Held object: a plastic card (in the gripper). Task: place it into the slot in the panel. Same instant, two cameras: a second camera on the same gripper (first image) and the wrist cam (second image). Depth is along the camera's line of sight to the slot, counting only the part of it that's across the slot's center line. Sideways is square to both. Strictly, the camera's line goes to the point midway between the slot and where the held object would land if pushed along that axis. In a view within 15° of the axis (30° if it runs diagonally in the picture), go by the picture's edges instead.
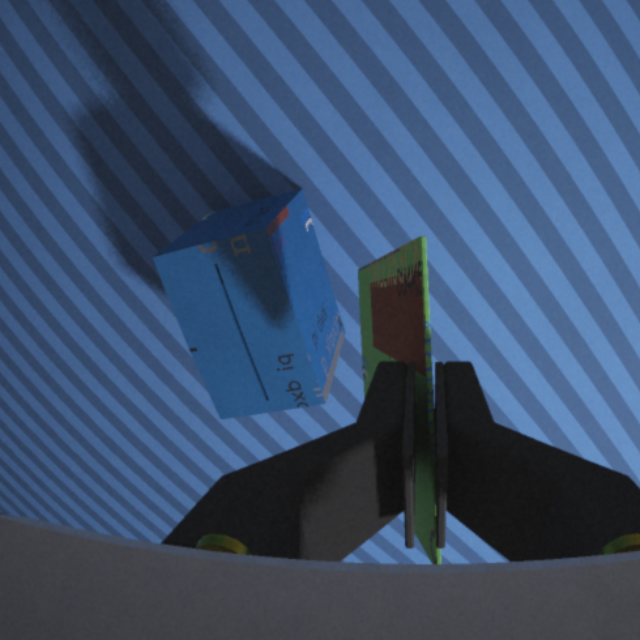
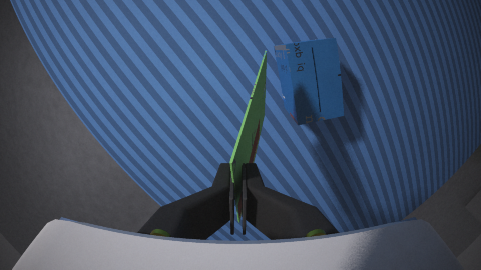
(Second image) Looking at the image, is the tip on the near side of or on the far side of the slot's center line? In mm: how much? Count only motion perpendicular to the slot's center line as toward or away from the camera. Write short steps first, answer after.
The second image: tip at (265, 86), slot at (317, 81)
The first image: tip at (363, 358), slot at (241, 335)
Let g be the gap along the axis, d the offset away from the second image's camera, and s the offset downward in the second image
s ≈ 24.2 mm
In the second image it looks -31.2 mm out along the axis: 0.38 g + 0.91 d - 0.17 s = -31.2
In the first image it looks -13.5 mm out along the axis: 0.55 g + 0.1 d - 0.83 s = -13.5
Solving: g = 18.8 mm, d = -37.6 mm
So: 37.6 mm to the near side
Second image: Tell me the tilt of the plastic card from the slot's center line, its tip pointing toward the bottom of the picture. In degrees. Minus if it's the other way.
-27
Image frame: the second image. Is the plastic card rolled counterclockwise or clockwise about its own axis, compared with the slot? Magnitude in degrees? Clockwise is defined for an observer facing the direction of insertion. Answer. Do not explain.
13° clockwise
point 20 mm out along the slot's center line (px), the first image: (223, 365)
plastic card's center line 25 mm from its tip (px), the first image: (375, 368)
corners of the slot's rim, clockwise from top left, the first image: (214, 267), (217, 266), (268, 397), (265, 398)
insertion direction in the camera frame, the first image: [0.00, -0.38, 0.93]
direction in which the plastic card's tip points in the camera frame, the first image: [-0.23, 0.04, 0.97]
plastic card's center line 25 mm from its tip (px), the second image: (259, 108)
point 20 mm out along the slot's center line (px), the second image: (326, 85)
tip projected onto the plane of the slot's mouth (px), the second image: (262, 82)
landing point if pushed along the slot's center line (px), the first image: (369, 330)
